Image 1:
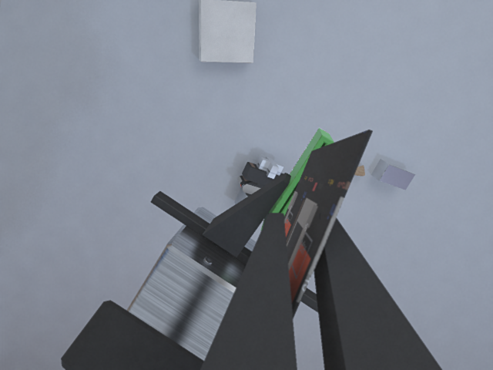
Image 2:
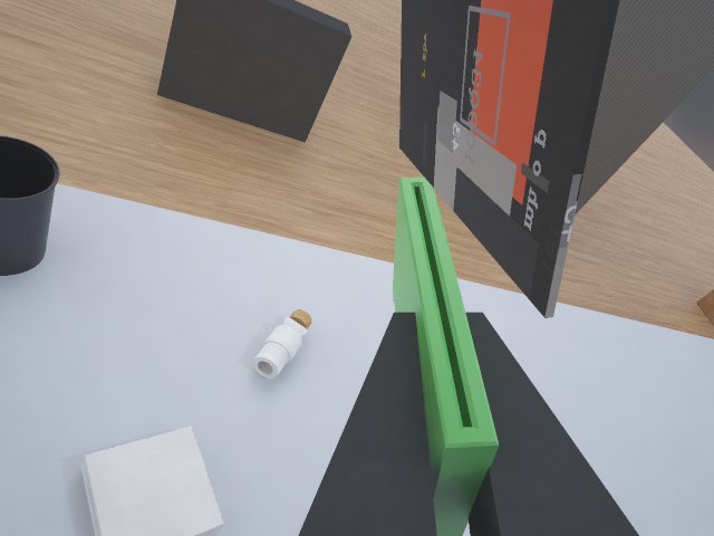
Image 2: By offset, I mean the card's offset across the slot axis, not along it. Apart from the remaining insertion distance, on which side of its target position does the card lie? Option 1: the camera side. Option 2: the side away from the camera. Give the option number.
1

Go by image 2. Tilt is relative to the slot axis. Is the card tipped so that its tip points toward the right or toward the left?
Its tip points toward the right.

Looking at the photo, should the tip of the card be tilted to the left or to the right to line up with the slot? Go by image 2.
To the left.

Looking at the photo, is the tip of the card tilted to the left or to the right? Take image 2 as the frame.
To the right.

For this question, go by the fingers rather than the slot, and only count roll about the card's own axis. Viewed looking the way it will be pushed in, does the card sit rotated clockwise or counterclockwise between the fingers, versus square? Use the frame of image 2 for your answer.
clockwise

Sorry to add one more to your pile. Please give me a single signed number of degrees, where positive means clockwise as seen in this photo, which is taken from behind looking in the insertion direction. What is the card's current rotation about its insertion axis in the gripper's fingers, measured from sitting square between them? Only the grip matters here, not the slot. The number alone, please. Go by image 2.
22

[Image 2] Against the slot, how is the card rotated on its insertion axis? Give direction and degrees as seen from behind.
Anticlockwise 9°

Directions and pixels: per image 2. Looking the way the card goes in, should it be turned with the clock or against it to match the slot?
With it

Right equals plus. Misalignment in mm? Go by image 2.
1 mm

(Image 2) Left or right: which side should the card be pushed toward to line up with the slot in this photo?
left

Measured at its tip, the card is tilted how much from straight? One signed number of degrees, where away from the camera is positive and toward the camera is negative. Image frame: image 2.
-14°

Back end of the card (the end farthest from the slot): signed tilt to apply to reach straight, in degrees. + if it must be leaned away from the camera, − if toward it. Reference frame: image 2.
-14°
